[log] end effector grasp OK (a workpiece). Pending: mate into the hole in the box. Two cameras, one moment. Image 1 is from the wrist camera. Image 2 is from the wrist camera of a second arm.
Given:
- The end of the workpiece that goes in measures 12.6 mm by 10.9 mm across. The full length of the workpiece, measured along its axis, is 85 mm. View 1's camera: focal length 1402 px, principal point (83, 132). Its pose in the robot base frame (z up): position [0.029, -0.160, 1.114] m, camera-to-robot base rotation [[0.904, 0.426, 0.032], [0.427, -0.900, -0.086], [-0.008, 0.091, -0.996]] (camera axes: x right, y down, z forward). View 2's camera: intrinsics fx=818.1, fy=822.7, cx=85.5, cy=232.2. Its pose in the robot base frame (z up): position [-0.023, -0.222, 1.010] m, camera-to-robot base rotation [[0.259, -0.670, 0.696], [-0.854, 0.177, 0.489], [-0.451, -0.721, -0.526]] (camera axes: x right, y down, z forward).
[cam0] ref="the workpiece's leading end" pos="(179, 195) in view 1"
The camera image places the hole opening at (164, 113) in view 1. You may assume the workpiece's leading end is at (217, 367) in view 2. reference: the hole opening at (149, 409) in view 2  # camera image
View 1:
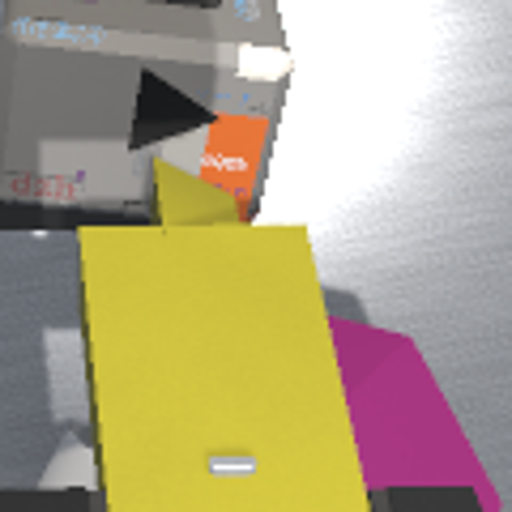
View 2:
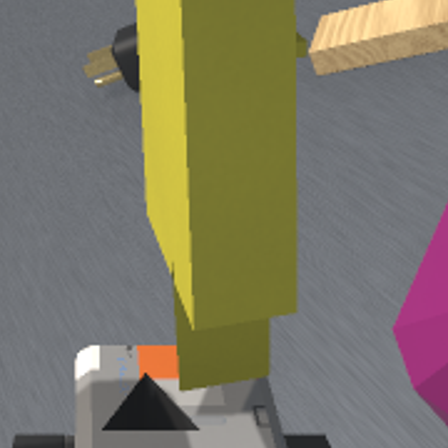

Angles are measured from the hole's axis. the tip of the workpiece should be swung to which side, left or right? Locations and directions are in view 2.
left

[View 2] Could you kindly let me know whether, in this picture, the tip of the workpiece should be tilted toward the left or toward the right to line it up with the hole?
The tip should be tilted toward the left.

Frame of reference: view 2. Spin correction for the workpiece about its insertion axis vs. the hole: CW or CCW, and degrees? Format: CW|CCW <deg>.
CW 7.7

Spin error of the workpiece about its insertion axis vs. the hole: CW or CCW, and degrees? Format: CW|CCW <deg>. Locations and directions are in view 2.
CCW 7.7

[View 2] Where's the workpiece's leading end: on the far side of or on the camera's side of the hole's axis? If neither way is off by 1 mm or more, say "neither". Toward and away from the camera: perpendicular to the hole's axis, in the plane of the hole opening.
Far side

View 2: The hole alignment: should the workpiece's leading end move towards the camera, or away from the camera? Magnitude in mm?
Towards, 4.9 mm
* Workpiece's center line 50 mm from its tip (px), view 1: (217, 431)
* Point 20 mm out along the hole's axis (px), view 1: (171, 199)
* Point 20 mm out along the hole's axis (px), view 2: (155, 293)
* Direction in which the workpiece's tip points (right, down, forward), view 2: [0.11, 0.84, 0.52]
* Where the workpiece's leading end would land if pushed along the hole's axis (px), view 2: (214, 392)
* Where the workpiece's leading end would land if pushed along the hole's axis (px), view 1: (177, 175)
